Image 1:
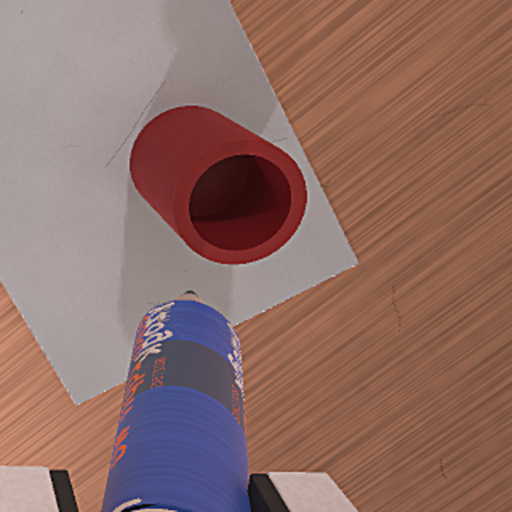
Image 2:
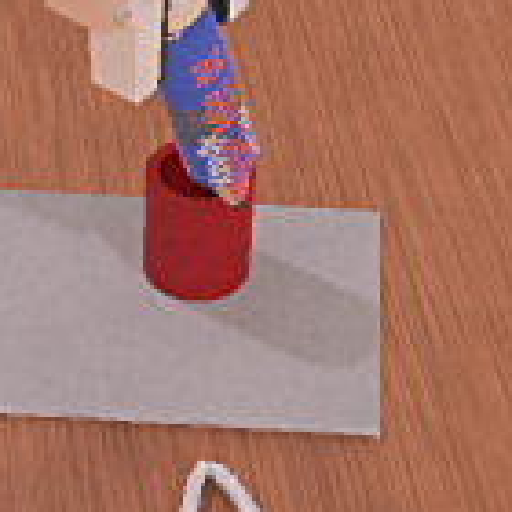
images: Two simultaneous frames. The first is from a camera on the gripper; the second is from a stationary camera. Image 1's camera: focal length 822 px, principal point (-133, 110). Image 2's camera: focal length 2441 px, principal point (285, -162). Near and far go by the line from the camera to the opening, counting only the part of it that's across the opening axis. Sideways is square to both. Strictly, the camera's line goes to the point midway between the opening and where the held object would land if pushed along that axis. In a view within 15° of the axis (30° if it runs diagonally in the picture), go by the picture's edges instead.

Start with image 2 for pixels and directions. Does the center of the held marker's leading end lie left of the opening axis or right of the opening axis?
Right
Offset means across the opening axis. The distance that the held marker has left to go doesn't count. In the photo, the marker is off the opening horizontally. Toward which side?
The right side
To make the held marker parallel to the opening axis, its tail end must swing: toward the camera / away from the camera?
Away
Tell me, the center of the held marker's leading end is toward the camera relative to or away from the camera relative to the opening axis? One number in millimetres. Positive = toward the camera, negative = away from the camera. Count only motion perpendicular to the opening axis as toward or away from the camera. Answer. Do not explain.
+19.1
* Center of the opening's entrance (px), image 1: (240, 203)
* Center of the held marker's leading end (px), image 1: (190, 294)
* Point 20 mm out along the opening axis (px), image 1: (284, 238)
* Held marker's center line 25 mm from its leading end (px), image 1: (187, 346)
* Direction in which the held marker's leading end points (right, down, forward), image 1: [0.38, -0.19, 0.91]
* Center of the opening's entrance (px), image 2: (200, 171)
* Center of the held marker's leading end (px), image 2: (240, 208)
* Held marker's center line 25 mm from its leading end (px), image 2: (220, 153)
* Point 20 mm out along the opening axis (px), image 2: (202, 109)
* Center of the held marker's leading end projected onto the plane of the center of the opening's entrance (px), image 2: (239, 222)
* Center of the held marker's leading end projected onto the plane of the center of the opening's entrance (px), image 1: (182, 284)
